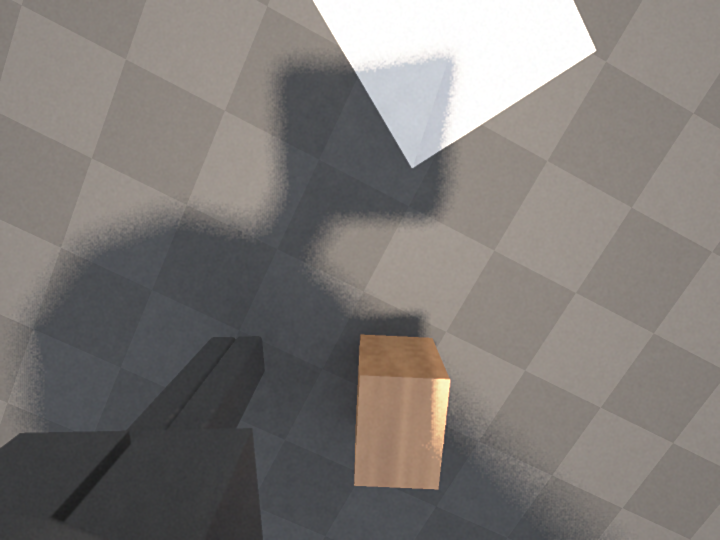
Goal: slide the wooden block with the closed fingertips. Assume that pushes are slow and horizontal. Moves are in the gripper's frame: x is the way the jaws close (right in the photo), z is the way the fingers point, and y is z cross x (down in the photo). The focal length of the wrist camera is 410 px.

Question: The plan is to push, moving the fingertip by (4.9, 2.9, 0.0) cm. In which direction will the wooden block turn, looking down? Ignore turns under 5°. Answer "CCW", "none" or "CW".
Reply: CCW

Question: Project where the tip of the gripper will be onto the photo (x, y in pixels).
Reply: (410, 439)

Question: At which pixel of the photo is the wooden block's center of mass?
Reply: (396, 405)
